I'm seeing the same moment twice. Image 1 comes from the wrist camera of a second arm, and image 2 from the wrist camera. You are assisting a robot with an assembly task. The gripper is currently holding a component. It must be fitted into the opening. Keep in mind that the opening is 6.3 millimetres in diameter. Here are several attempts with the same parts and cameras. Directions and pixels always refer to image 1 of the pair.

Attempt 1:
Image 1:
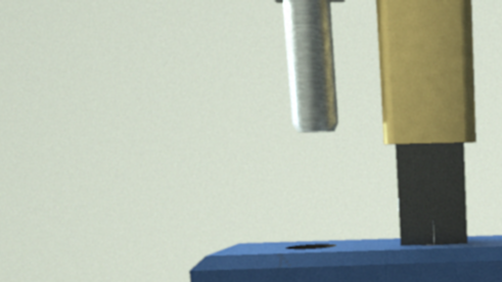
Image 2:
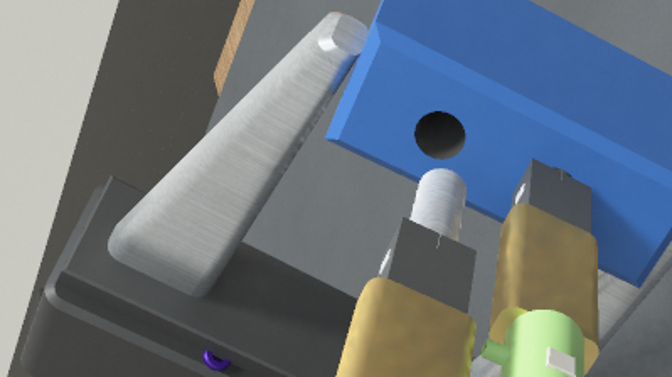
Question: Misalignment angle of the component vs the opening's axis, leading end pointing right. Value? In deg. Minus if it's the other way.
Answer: 0
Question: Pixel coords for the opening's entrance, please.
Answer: x=311, y=246

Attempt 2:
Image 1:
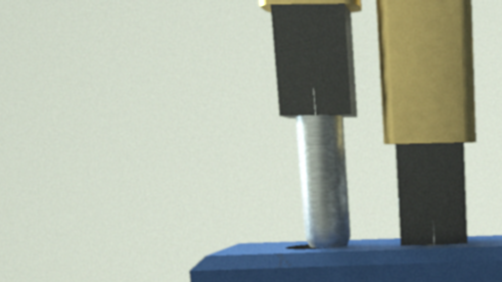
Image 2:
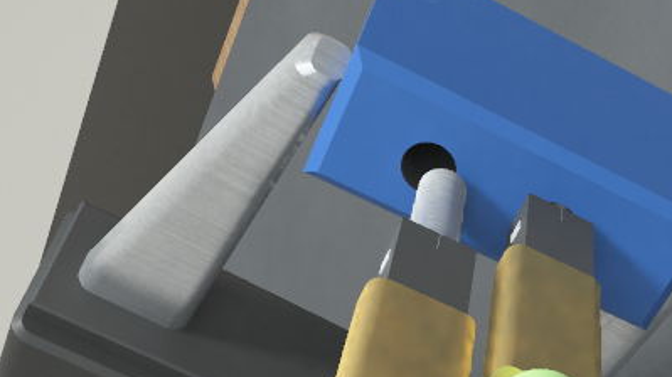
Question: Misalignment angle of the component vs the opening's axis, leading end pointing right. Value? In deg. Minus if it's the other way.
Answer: 0
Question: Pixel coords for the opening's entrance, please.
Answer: x=311, y=246

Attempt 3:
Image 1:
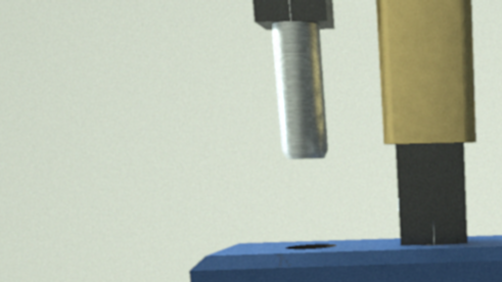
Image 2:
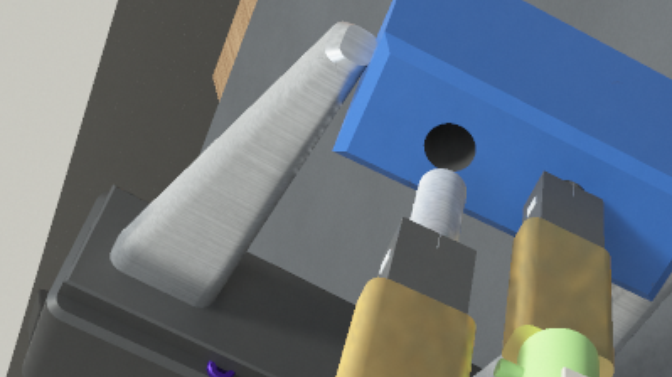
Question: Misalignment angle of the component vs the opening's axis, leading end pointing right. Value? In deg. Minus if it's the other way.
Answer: 0
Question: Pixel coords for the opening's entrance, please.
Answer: x=311, y=246

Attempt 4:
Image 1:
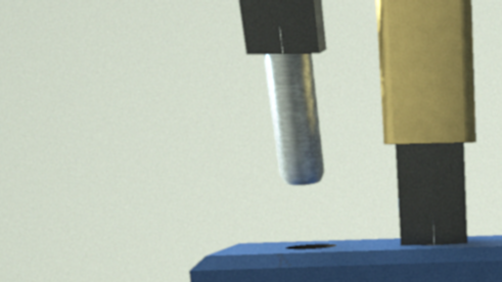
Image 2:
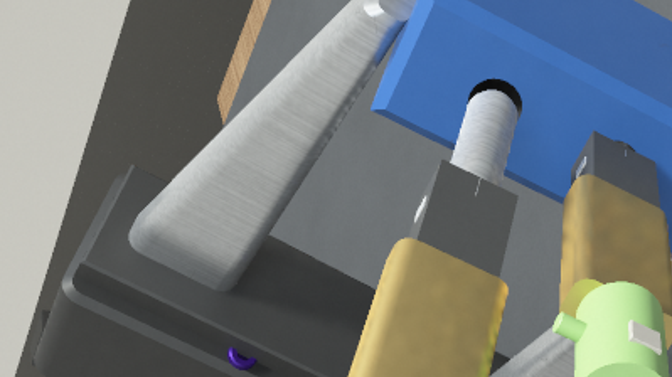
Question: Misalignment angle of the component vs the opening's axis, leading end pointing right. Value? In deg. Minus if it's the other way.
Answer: 2
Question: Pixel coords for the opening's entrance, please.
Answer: x=311, y=246

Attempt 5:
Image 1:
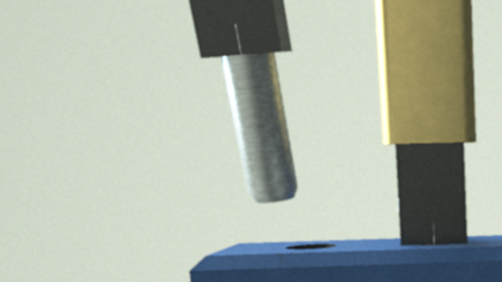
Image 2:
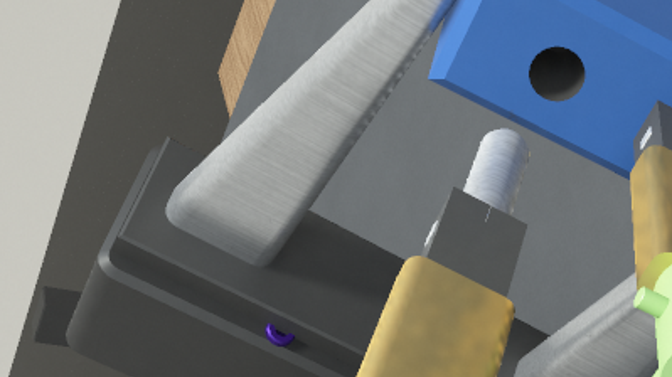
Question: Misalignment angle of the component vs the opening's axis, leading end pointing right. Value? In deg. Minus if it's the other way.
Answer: 5
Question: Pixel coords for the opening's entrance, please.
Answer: x=311, y=246

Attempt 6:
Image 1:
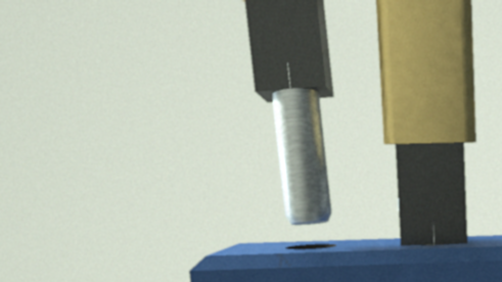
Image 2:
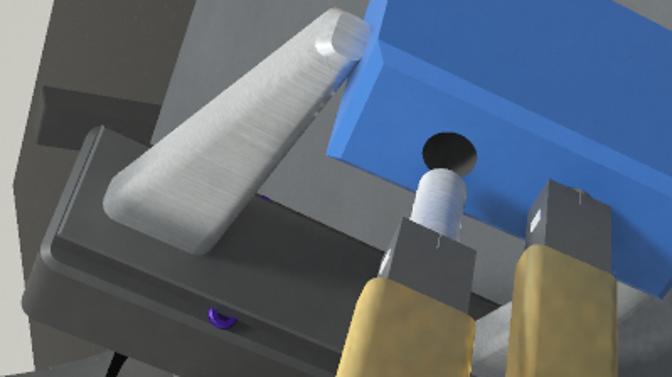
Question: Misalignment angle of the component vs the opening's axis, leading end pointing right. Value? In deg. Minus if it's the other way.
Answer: 2
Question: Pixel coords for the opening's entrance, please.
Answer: x=311, y=246
